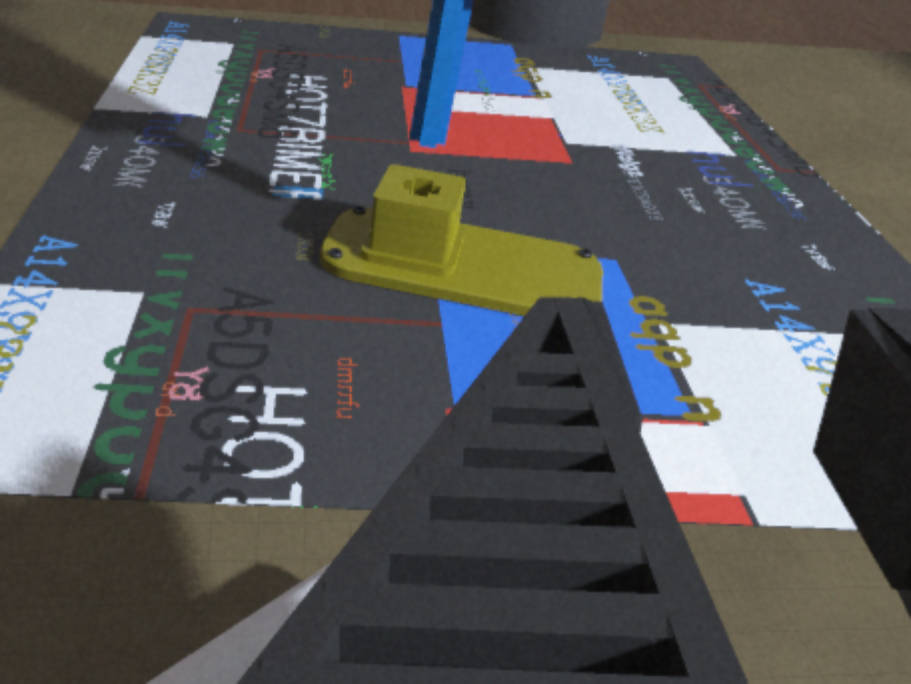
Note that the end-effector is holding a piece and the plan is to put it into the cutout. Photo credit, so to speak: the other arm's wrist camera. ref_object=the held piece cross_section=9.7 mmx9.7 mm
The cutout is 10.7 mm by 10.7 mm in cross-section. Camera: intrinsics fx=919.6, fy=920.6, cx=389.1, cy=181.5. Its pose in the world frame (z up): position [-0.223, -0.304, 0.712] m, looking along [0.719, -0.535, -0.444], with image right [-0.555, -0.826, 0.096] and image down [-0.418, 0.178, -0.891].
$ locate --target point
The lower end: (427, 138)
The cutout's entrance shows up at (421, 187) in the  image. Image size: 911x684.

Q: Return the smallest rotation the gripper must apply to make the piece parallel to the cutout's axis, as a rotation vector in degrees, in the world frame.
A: [0, 4, 0]

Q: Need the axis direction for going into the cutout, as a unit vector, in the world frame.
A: [0.00, 0.00, -1.00]

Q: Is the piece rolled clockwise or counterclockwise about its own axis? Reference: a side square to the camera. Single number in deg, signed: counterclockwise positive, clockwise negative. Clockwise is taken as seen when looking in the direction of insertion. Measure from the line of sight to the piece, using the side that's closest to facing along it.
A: 6

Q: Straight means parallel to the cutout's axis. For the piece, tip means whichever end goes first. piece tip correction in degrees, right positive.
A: 3

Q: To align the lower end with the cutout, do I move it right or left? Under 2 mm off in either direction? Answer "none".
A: none

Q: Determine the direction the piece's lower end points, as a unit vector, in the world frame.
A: [0.07, 0.01, -1.00]

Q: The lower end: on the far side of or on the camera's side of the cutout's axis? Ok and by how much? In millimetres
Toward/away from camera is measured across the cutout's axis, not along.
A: 0 mm

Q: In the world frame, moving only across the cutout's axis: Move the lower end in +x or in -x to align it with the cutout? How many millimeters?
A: 0 mm

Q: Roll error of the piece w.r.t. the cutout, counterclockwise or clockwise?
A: Counterclockwise

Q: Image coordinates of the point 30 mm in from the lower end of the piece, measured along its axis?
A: (446, 35)

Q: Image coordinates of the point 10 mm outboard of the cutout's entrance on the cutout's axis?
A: (425, 154)

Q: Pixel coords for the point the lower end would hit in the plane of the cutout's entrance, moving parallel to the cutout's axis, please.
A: (421, 187)

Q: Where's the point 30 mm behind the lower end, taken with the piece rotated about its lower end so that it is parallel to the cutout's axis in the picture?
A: (440, 32)

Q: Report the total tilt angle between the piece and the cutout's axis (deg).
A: 4°
